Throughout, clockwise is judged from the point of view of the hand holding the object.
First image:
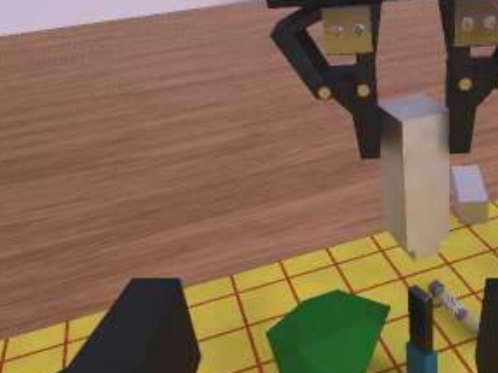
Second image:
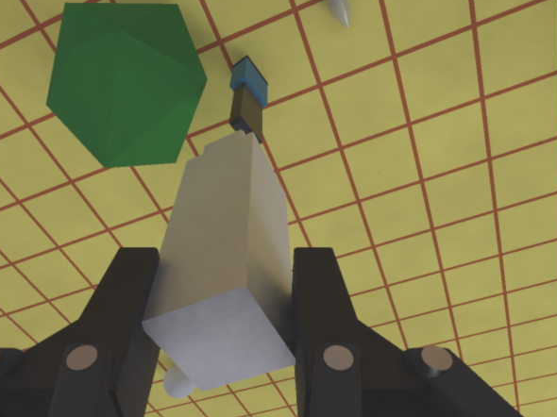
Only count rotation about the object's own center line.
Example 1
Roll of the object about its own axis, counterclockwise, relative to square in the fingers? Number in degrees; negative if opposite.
25
